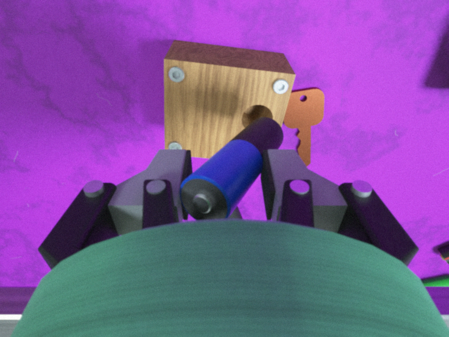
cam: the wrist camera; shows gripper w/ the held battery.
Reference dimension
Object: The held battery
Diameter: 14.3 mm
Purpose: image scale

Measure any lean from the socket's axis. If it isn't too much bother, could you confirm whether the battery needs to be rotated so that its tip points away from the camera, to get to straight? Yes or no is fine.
No

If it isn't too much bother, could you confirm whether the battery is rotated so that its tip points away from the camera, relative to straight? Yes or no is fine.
Yes

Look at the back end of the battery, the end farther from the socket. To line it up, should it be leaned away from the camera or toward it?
Away

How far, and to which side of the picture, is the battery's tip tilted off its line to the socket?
22° to the right

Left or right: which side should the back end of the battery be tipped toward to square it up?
Right

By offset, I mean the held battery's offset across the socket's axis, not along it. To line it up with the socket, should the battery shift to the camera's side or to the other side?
the other side

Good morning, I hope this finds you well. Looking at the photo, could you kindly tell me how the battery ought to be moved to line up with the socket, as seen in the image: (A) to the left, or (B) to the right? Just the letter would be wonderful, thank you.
A
